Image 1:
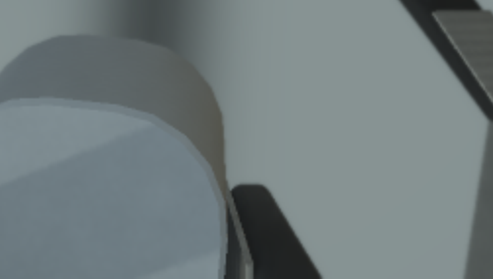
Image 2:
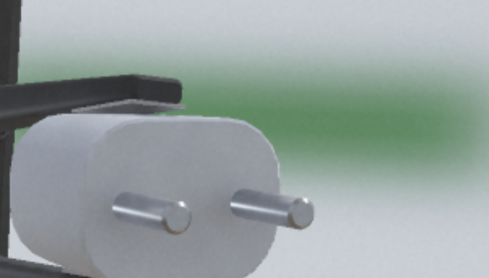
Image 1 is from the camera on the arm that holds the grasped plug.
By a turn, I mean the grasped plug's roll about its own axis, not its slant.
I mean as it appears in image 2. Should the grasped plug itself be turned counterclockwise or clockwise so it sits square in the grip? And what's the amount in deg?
5.1 degrees clockwise

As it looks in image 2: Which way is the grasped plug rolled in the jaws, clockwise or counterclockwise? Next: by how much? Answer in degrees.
5.1 degrees counterclockwise

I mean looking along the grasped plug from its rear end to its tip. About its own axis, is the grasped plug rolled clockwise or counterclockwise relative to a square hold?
Clockwise

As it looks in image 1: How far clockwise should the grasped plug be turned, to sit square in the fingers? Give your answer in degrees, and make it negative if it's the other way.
-5.1

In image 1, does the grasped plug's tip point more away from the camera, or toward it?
Away

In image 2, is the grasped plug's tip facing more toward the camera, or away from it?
Toward
